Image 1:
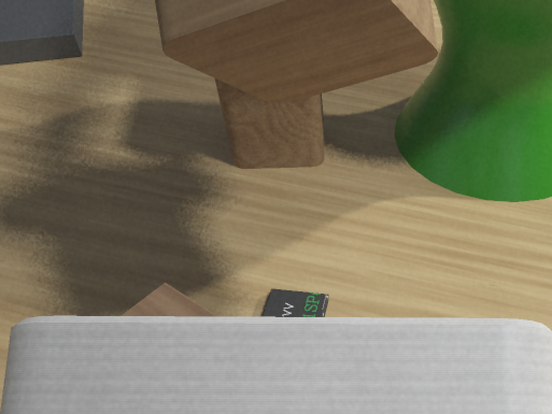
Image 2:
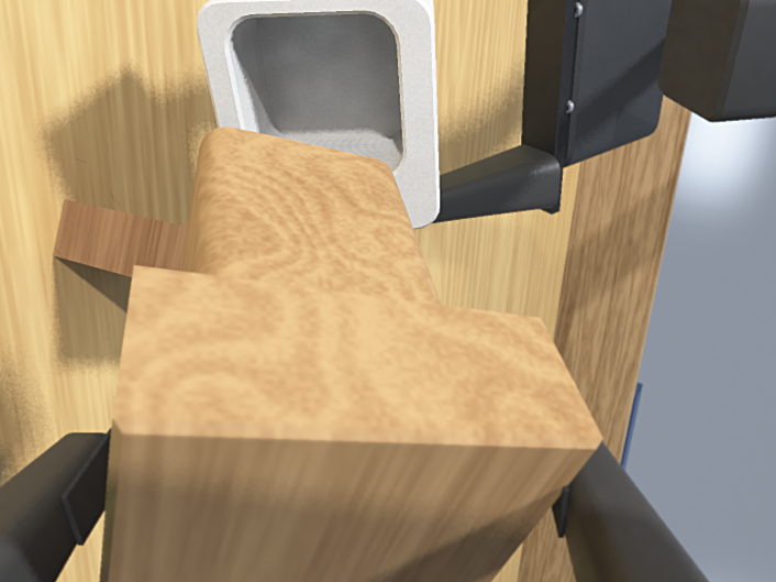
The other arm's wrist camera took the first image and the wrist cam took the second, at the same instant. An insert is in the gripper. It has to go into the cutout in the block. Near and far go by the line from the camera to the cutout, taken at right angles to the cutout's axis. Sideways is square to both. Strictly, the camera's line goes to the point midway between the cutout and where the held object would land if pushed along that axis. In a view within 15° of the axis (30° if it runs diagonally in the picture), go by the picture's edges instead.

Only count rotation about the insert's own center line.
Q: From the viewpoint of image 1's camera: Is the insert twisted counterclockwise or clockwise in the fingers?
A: Counterclockwise
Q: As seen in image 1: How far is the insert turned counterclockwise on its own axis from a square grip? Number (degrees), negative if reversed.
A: +21
